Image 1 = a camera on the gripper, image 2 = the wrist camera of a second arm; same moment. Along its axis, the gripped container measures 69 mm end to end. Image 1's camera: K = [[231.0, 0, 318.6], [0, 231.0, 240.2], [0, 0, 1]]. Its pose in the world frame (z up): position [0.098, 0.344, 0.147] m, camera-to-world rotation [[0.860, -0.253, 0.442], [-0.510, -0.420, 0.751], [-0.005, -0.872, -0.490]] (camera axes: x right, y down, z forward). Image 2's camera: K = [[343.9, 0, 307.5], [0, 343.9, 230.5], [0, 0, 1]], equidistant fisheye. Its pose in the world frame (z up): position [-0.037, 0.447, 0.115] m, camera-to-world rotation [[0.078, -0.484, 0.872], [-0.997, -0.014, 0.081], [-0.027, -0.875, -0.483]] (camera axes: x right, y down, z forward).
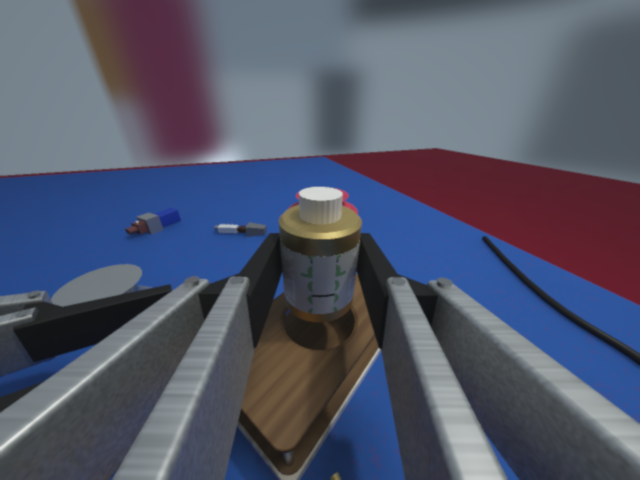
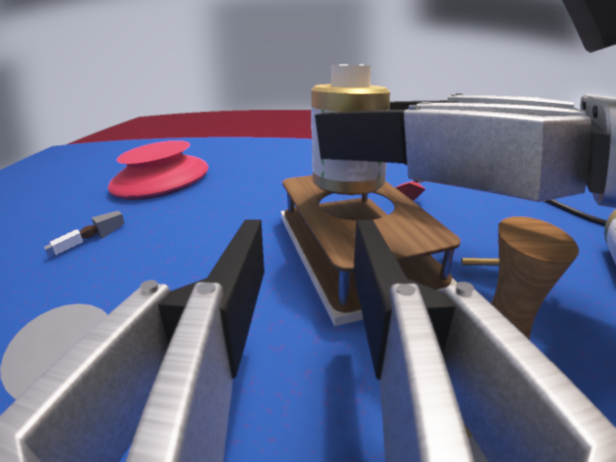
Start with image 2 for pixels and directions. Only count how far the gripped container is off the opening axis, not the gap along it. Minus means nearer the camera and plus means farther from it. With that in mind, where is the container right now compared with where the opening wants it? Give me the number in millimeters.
+2.5 mm

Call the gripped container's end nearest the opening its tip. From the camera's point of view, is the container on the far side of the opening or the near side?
The far side
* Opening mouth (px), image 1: [319, 316]
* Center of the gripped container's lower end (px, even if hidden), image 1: [318, 297]
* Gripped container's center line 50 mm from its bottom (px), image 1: [320, 227]
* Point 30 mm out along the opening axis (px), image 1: [318, 280]
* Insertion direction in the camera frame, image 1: [0.00, 0.87, 0.49]
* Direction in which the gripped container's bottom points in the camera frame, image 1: [-0.02, 0.87, 0.49]
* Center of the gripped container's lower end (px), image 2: [348, 182]
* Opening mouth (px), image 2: [356, 201]
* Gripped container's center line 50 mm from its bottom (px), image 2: [350, 98]
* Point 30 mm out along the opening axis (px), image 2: [358, 153]
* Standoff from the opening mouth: 10.9 mm
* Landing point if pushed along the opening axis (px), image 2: [348, 199]
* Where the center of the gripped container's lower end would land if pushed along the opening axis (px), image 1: [318, 310]
